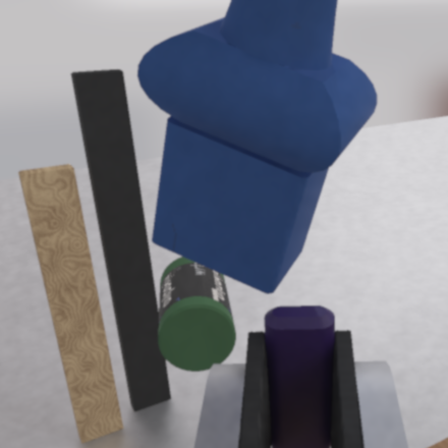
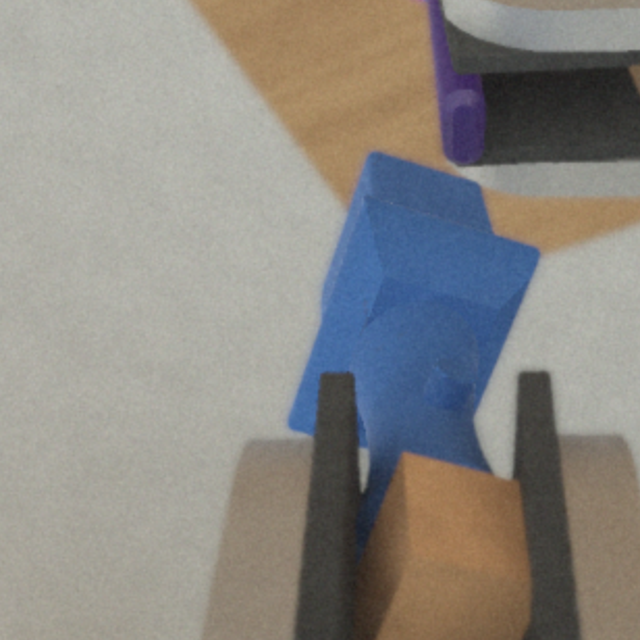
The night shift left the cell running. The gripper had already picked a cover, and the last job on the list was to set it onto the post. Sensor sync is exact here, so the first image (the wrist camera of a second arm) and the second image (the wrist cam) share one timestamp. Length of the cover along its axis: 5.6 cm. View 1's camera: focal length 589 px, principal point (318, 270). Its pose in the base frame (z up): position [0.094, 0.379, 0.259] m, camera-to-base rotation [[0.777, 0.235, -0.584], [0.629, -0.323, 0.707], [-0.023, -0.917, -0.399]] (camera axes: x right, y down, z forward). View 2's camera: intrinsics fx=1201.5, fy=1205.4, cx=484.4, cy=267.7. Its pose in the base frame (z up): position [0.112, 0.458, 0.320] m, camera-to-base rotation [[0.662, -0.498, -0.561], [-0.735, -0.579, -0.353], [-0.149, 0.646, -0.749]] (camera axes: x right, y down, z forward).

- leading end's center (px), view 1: (230, 246)
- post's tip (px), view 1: (299, 311)
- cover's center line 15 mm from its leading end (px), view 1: (255, 138)
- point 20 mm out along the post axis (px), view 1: (297, 159)
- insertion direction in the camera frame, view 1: [-0.01, 0.80, 0.60]
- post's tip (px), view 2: (464, 134)
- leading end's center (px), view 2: (399, 239)
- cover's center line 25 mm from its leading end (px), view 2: (414, 365)
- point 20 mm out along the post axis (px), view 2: (481, 267)
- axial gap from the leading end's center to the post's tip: 5.1 mm
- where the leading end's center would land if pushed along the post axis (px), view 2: (398, 207)
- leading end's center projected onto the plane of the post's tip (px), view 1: (233, 279)

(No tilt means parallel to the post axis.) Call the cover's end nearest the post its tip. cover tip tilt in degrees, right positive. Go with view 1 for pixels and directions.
-15

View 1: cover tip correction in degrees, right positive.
15

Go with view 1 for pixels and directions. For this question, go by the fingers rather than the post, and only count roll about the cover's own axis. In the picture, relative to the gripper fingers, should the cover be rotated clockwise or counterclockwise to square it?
It should be rotated counterclockwise.

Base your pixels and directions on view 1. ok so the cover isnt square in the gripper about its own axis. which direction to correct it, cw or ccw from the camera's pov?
ccw

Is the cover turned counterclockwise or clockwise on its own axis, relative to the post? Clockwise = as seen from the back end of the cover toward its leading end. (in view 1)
clockwise

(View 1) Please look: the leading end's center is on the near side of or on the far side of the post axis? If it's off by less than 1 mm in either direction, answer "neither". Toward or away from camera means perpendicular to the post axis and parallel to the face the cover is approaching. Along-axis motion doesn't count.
far side

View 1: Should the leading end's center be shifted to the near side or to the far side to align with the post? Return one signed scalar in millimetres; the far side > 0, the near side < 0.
-7.1

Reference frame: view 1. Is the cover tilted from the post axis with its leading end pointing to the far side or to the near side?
far side

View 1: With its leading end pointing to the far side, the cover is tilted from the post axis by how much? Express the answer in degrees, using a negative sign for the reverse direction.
2
